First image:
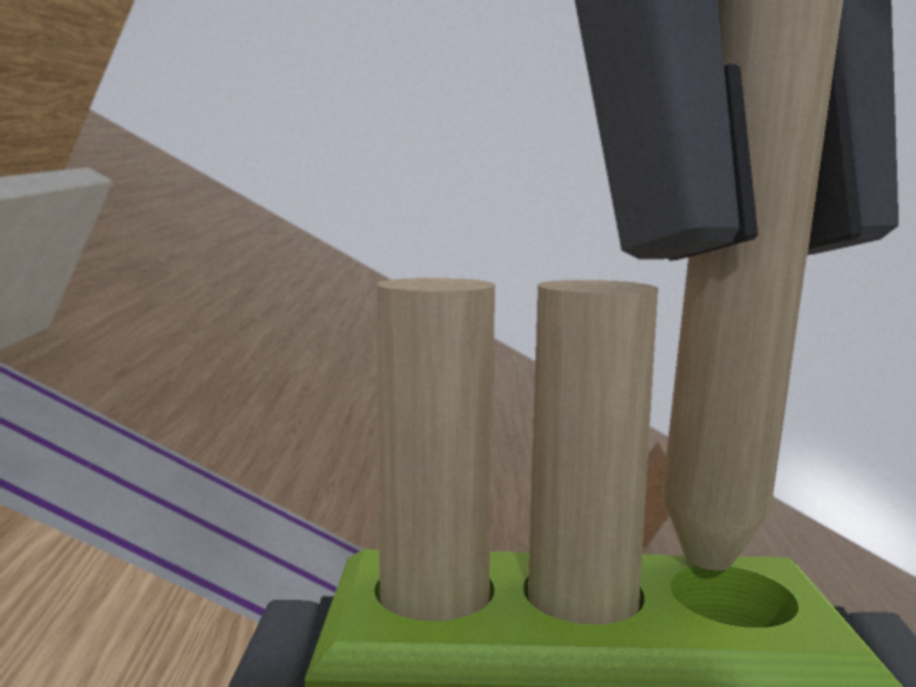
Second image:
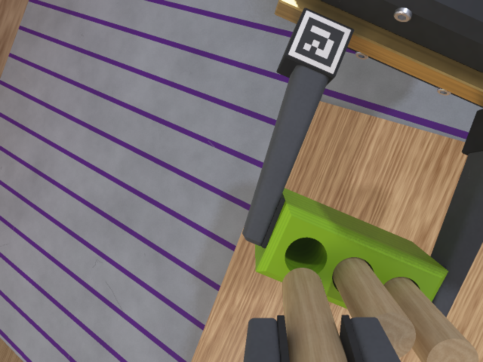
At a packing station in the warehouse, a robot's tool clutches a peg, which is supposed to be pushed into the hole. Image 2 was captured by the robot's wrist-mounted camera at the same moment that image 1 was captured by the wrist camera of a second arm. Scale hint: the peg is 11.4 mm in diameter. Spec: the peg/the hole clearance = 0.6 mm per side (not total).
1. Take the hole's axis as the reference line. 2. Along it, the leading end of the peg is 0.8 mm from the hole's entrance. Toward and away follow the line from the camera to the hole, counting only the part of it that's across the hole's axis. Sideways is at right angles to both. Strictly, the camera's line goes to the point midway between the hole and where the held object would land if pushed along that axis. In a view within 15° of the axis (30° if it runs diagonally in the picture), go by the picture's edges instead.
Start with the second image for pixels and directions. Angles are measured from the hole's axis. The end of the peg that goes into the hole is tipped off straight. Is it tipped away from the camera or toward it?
away
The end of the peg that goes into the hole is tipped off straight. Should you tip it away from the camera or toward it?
toward
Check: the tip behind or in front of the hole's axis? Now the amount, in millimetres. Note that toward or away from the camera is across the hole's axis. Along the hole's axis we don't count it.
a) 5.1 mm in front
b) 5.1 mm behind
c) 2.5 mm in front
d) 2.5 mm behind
b
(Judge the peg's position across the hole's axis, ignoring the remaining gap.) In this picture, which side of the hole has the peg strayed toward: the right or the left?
It has strayed toward the left.
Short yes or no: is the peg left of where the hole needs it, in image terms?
Yes
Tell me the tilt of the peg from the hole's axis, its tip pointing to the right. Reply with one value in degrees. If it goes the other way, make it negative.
2
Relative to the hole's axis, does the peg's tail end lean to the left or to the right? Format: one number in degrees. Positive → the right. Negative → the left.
-2
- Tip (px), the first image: (707, 559)
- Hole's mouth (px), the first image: (732, 594)
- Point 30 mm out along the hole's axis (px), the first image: (757, 307)
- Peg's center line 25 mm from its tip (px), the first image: (735, 338)
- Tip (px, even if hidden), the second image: (300, 277)
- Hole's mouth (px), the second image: (305, 257)
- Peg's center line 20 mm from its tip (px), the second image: (306, 309)
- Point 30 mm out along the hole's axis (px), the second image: (324, 306)
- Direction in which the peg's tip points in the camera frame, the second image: [0.07, -0.16, 0.98]
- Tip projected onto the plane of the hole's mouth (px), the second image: (299, 276)
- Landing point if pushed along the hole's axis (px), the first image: (707, 565)
